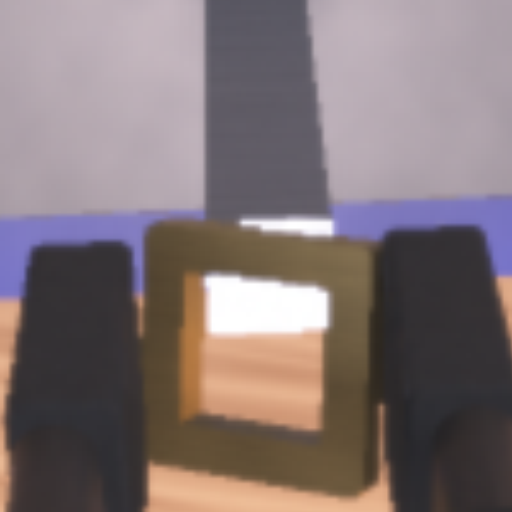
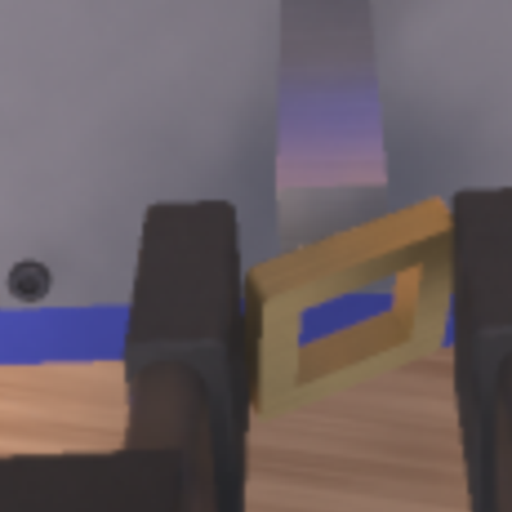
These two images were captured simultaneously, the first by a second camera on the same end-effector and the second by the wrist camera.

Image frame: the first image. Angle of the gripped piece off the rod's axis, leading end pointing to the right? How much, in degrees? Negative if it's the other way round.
25
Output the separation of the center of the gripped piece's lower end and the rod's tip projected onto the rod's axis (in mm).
11
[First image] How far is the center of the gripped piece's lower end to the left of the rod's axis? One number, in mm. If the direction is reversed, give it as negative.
0
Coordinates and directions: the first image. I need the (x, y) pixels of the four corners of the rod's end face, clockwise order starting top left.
(205, 225), (332, 219), (335, 327), (211, 332)
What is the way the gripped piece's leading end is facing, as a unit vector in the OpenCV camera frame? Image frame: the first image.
[0.43, -0.03, 0.90]
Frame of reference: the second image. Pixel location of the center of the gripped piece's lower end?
(339, 294)
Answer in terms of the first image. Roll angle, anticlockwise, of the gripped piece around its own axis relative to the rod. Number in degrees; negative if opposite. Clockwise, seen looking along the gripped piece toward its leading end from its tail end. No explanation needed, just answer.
0
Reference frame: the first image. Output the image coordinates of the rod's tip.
(271, 276)
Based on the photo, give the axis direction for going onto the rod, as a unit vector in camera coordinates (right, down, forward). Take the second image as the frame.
[-0.01, -0.40, 0.92]
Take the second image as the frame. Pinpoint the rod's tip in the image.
(333, 233)
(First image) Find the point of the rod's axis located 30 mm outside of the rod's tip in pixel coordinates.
(282, 485)
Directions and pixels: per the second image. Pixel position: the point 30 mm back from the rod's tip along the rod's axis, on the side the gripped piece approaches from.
(340, 419)
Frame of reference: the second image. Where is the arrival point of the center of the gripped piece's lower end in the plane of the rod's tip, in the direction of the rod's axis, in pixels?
(336, 231)
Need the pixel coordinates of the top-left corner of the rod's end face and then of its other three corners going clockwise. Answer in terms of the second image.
(276, 188), (386, 183), (389, 276), (282, 281)
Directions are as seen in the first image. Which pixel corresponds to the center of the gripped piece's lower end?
(271, 348)
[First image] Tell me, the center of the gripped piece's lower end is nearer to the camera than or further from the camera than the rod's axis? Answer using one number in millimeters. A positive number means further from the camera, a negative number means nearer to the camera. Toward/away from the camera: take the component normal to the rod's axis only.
0
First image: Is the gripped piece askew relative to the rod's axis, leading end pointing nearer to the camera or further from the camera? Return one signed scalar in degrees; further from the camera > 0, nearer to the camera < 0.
22
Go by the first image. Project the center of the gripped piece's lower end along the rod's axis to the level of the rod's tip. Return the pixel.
(267, 278)
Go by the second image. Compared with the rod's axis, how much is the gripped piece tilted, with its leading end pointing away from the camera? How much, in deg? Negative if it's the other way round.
-22
